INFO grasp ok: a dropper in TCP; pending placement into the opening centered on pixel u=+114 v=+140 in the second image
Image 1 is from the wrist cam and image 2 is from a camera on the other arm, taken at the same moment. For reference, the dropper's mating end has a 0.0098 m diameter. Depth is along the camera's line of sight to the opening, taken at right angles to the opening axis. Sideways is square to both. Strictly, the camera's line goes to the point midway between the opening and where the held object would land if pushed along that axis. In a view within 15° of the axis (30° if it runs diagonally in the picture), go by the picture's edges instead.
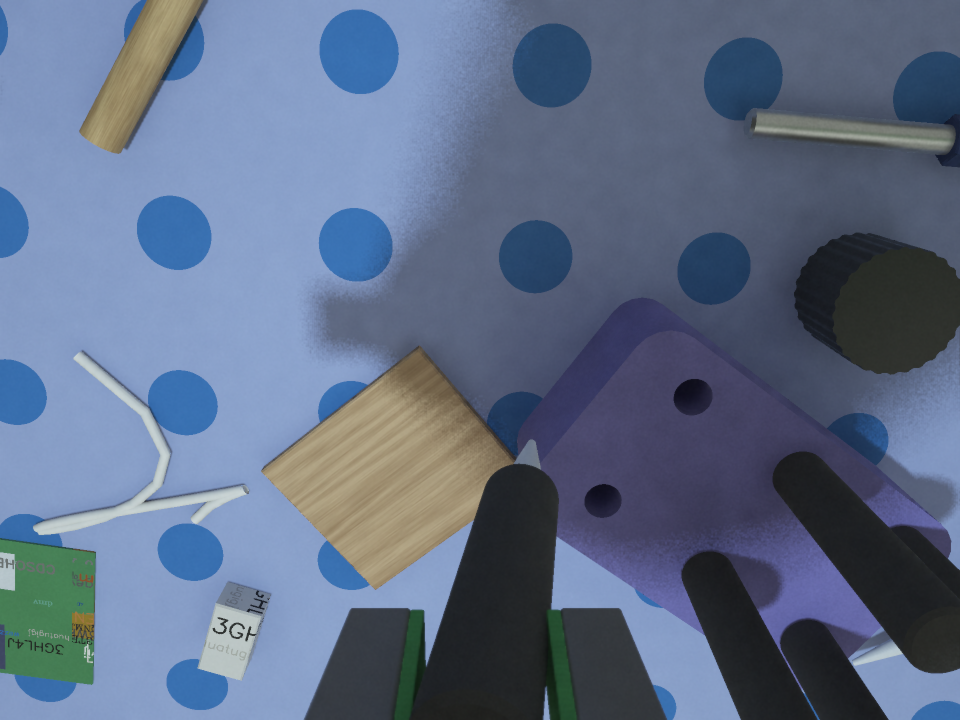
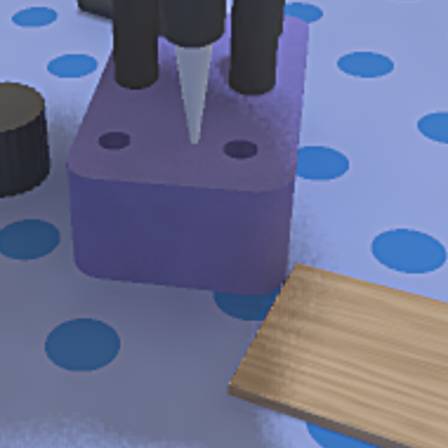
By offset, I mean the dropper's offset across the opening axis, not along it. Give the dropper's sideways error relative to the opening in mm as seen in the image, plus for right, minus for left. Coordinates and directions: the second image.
+22.1 mm
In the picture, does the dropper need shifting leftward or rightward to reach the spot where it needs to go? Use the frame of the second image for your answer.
It needs shifting leftward.
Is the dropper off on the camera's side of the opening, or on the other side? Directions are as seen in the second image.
the camera's side
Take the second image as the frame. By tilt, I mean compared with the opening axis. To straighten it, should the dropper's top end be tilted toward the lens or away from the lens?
Away from the lens, 8 degrees.
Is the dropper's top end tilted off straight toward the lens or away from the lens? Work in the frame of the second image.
Toward the lens, 8 degrees.
